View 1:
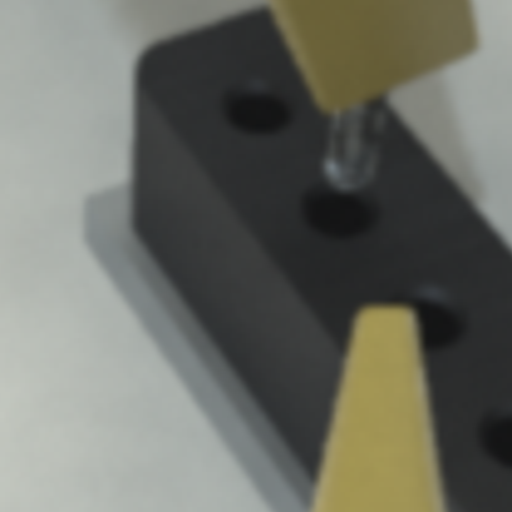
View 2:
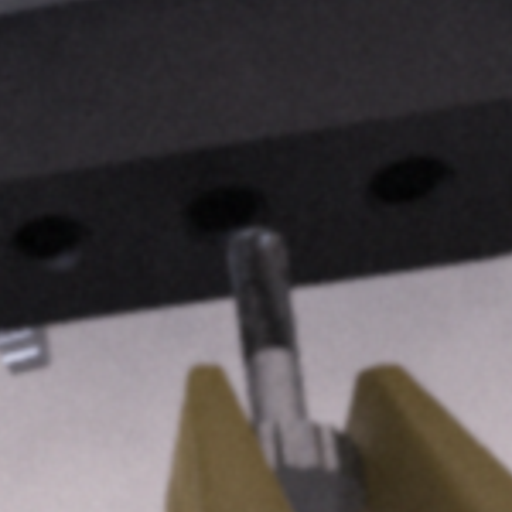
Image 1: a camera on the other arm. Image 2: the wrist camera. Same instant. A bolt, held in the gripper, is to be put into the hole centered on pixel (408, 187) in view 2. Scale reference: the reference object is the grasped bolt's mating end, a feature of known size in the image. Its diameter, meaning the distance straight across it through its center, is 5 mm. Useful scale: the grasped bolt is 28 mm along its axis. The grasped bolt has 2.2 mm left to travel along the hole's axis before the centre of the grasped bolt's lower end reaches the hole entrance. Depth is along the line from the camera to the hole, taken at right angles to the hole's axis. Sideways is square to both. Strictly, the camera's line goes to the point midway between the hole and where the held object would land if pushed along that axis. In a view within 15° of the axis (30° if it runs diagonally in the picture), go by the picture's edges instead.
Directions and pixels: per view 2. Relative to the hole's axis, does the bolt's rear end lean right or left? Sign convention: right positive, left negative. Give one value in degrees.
-5.1
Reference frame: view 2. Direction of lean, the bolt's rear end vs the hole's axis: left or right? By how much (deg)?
Left, 5.1°
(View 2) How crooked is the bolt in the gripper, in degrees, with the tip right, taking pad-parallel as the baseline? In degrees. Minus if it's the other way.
5.1
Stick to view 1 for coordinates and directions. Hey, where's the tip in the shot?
[348, 171]
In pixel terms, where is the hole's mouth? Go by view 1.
[259, 107]
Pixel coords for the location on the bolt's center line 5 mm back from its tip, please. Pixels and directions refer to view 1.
[355, 138]
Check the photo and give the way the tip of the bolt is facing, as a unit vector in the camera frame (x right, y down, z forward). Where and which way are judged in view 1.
[-0.07, 0.61, 0.79]
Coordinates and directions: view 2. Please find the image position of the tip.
[255, 244]
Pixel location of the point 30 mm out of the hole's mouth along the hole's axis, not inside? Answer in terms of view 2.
[505, 461]
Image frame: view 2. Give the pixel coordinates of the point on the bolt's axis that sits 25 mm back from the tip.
[286, 472]
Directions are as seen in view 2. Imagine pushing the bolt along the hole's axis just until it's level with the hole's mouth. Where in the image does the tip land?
[251, 227]
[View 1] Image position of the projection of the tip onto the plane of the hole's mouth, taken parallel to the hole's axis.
[346, 186]
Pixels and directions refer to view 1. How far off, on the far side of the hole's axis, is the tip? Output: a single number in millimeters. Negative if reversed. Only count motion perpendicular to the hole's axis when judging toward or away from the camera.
-10.2
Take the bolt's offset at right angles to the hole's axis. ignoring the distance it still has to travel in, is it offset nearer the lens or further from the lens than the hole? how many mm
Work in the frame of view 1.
nearer the lens, 10.2 mm
